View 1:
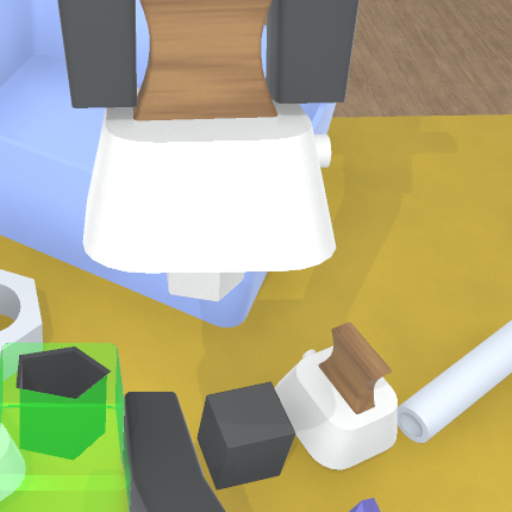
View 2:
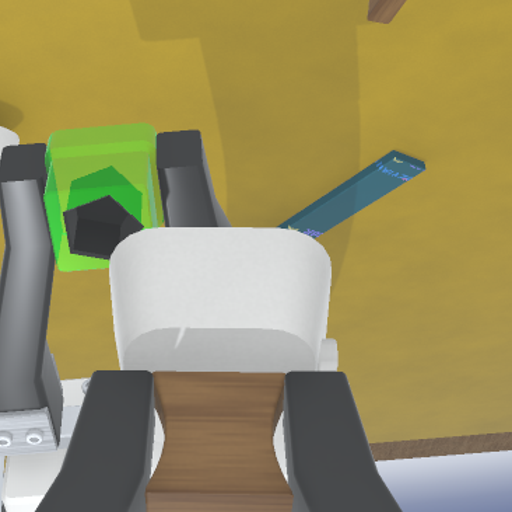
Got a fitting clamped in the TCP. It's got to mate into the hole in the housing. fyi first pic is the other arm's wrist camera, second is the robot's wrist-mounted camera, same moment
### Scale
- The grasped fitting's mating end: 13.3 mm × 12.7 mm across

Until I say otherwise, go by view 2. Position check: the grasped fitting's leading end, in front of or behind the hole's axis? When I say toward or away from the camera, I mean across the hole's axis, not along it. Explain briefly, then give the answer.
View 2: leading end at (220, 257), hole at (101, 230)
View 1: leading end at (201, 281), hole at (59, 371)
Let g be the gap along the axis, d the offset away from view 2's camera, and s the offset to the right in view 2
s ≈ 23.1 mm
In view 2 it looks 2.9 mm out along the axis: 0.59 g + 0.8 d - 0.08 s = 2.9
In view 1 it looks 14.6 mm out along the axis: 0.86 g - 0.51 d - 0.06 s = 14.6
Solving: g = 15.4 mm, d = -5.4 mm
Final answer: In front
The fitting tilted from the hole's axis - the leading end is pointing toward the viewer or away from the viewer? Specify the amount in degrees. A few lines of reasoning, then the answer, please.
If it were straight, the fitting would be seen about 38° from end-on
It's seen about 43° from end-on
Its back end leans 43 - 38 = 5° away from the viewer, so its leading end points toward the viewer
Final answer: 5° toward
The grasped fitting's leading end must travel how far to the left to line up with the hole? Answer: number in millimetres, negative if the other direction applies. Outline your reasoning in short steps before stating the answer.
Leading end at (220, 257), hole at (101, 230)
Gap along the axis ≈ 15.4 mm
Pushed straight in, it lands at (216, 209)
Its miss has a component of 114.9 px to the right
Scale that way ≈ 4.97 px/mm
Offset = 114.9 / 4.97 = 23.1 mm
Final answer: 23.1
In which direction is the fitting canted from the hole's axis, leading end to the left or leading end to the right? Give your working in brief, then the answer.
Leading end at (220, 257)
30 mm back along its center line: (219, 389)
If it were straight, that would be at (229, 376)
The difference has a component of 9.7 px to the left
At about 6.32 px/mm, that's 9.7 / 6.32 = 1.5 mm
Its back end leans asin(1.5 / 30) = 3° that way, so its leading end points to the right
Final answer: Right
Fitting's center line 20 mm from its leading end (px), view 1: (202, 171)
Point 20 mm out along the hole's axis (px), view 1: (60, 261)
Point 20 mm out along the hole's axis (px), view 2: (94, 295)
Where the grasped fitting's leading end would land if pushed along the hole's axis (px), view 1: (196, 363)
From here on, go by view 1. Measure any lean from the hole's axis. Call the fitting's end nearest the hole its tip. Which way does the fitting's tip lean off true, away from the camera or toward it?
Away
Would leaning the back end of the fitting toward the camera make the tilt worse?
Yes
